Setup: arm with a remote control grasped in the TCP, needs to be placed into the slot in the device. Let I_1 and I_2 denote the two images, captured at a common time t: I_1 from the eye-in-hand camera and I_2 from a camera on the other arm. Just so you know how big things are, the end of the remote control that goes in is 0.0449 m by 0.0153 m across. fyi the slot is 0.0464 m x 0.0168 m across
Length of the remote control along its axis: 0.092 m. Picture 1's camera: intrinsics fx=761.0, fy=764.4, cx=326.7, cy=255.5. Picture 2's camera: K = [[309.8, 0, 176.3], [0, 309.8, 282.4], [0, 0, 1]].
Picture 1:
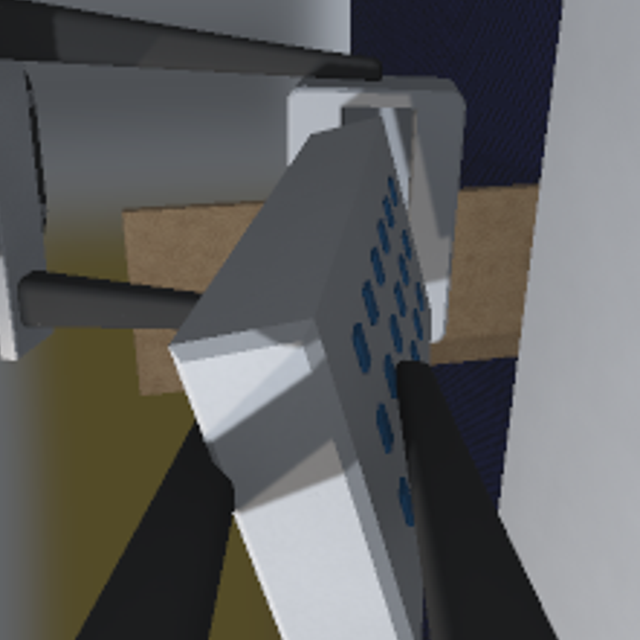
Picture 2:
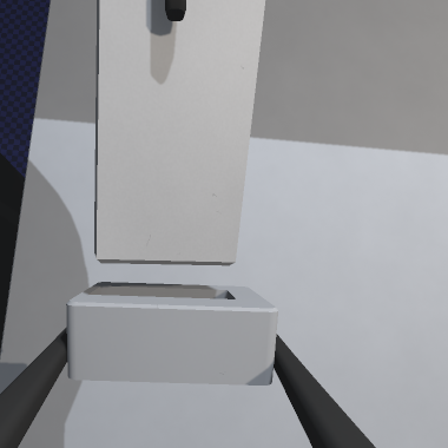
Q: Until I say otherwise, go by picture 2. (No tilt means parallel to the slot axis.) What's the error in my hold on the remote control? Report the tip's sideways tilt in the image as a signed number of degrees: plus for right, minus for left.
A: -2°
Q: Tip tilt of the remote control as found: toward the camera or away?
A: As found, the tip is tilted 4° away from the camera.
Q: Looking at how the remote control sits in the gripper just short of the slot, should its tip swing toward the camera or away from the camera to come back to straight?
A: Its tip should swing 4° toward the camera.
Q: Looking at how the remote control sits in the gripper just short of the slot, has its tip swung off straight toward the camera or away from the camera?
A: Its tip has swung 4° away from the camera.
